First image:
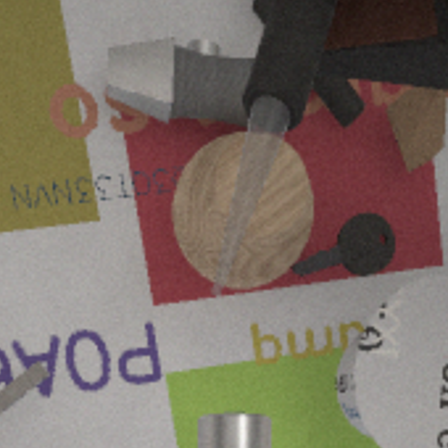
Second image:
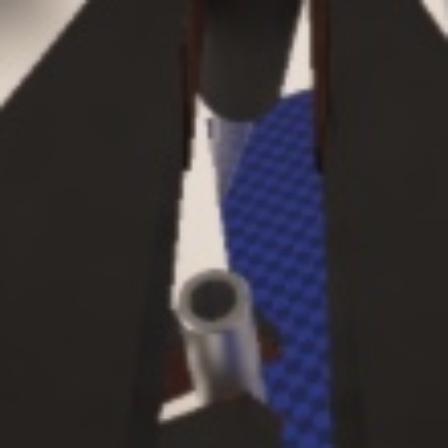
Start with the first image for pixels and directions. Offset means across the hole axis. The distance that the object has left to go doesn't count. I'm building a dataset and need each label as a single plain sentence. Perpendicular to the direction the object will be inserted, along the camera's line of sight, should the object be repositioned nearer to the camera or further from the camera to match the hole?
It should be repositioned nearer to the camera.

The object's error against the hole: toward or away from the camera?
Away

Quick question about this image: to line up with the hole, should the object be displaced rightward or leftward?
It should be displaced rightward.

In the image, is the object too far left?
Yes

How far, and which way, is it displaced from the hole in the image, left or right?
3 mm left

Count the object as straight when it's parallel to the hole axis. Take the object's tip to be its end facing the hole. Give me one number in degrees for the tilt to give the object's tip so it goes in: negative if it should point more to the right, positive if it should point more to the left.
-16°

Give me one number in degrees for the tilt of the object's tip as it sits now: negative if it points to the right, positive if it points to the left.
+16°

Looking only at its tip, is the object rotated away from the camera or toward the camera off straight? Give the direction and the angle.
Toward the camera, 11°
